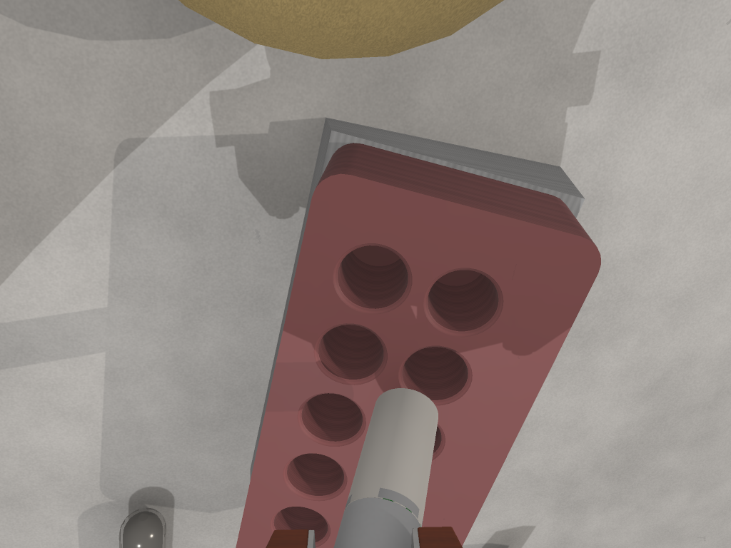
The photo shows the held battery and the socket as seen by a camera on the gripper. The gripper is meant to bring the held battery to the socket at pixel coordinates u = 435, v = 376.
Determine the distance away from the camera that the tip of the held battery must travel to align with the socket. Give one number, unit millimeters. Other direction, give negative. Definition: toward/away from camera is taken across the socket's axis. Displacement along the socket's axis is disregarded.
-3

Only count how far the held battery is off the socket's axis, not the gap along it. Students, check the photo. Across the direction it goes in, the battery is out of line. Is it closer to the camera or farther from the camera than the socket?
Farther

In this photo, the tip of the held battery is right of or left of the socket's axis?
left

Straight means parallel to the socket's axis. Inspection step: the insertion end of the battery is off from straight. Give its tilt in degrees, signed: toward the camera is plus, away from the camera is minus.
5°

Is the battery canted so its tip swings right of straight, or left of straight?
Right

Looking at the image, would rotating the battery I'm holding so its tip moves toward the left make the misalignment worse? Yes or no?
No
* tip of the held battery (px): (406, 411)
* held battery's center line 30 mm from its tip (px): (380, 531)
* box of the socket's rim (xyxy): [402, 349, 468, 402]
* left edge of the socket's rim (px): (402, 376)
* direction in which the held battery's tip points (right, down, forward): [0.22, -0.51, 0.83]
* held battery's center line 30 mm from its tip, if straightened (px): (404, 524)
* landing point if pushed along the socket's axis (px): (406, 388)
